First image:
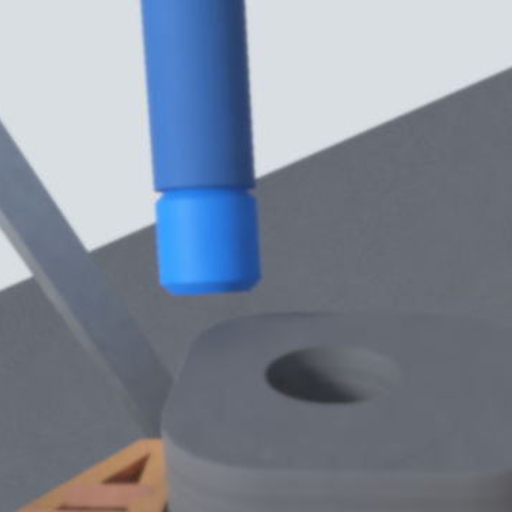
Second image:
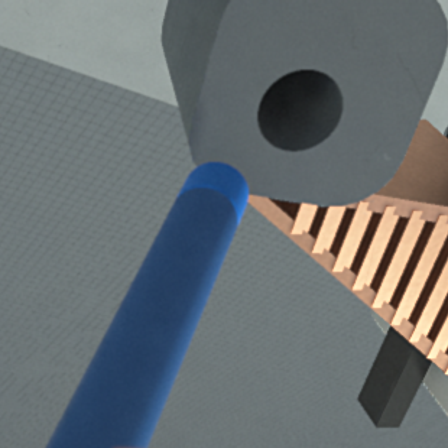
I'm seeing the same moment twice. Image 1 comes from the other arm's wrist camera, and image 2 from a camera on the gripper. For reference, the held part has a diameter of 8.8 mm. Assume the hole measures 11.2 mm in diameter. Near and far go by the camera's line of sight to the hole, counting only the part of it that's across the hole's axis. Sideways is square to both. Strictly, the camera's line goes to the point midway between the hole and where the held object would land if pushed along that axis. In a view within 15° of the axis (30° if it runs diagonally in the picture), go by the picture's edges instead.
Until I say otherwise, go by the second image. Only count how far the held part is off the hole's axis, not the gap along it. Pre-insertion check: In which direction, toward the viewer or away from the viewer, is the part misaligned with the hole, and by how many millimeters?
Away from the viewer, 3.8 mm
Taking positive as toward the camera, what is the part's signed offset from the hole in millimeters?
-3.8 mm
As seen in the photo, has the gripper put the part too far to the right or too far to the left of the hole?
It has put it too far to the left.
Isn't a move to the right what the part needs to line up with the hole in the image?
Yes
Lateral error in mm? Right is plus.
-13.4 mm
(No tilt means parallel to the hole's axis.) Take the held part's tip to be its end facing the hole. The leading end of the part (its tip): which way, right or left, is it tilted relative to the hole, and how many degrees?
Right, 17°
